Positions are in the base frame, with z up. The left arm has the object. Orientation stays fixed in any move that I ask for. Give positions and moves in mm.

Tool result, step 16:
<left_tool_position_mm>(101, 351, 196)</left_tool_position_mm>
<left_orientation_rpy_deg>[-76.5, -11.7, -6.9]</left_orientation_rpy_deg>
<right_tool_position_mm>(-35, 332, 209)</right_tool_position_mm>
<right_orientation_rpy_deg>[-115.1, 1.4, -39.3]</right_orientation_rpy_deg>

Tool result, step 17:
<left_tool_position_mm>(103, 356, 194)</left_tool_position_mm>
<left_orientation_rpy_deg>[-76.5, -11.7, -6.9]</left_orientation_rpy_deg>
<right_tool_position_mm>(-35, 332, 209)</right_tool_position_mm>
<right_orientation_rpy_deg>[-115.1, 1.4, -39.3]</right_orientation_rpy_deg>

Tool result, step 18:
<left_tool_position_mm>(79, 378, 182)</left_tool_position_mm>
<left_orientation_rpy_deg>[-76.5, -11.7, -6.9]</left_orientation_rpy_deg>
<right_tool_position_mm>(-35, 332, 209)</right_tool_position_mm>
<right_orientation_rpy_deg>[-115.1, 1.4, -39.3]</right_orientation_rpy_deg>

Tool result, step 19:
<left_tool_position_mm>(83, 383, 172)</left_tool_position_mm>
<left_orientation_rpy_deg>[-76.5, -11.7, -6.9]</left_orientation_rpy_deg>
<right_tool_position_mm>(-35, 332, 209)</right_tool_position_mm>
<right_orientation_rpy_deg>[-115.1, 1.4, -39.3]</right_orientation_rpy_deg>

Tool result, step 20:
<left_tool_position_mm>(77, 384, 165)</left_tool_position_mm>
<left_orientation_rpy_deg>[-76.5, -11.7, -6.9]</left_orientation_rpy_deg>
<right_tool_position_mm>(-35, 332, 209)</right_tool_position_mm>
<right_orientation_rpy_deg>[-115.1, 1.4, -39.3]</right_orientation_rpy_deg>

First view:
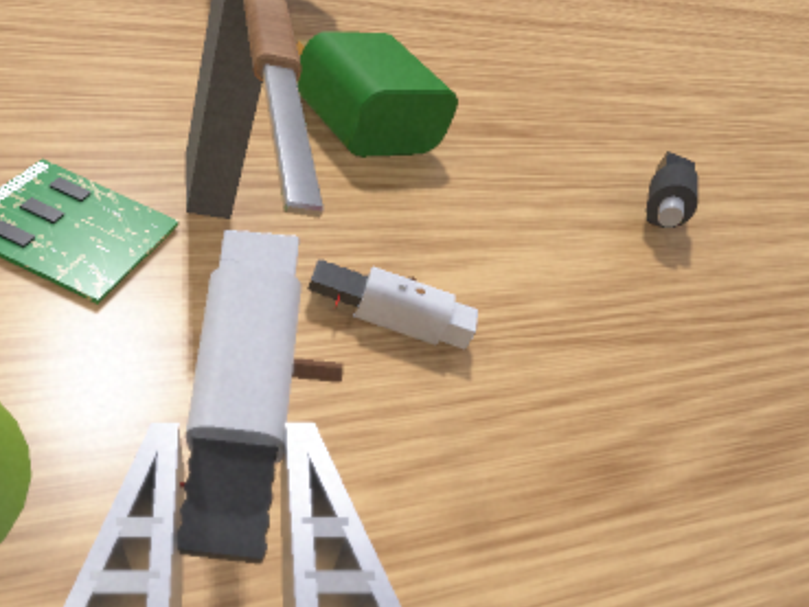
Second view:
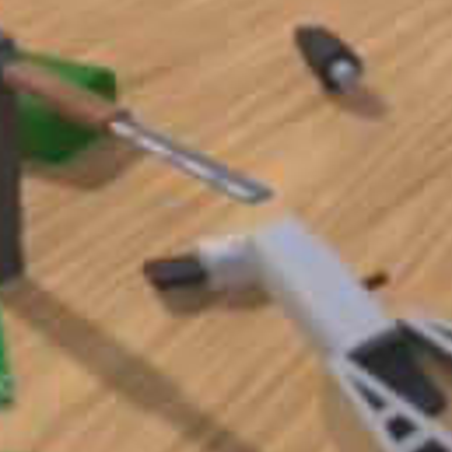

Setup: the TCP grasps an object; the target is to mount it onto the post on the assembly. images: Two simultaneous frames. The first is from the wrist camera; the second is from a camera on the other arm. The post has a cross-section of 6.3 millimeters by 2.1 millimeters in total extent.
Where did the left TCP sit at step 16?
(101, 351, 196)
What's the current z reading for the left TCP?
165 mm
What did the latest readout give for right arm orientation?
[-115.1, 1.4, -39.3]
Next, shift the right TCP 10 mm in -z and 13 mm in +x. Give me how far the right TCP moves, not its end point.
(13, 0, -10)
